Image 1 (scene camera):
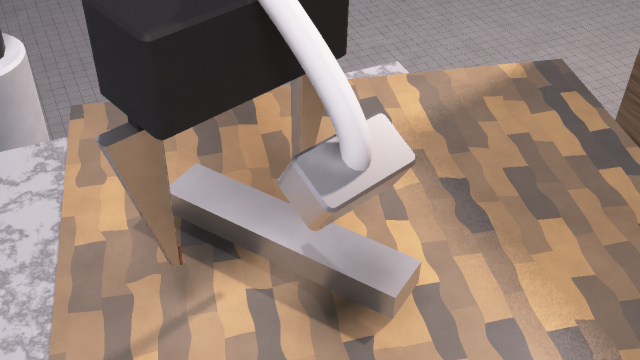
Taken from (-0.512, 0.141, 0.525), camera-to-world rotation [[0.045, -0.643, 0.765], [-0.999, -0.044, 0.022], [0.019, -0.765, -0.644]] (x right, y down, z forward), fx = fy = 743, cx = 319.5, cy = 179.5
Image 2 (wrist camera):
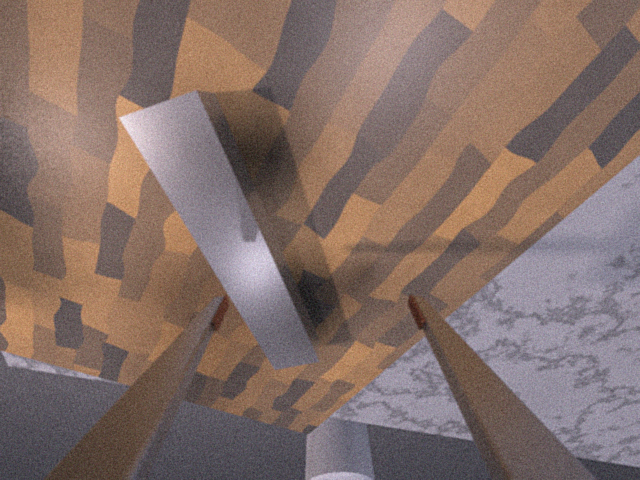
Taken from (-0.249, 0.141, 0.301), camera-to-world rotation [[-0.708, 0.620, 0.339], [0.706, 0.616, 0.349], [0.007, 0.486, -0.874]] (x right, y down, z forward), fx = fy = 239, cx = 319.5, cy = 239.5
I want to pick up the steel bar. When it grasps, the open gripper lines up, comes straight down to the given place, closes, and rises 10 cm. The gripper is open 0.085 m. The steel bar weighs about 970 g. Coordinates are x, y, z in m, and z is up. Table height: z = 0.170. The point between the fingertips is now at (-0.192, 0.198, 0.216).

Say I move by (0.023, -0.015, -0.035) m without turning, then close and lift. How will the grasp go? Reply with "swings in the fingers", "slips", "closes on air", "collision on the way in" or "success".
success

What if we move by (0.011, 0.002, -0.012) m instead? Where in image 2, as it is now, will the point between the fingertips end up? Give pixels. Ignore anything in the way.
(306, 297)
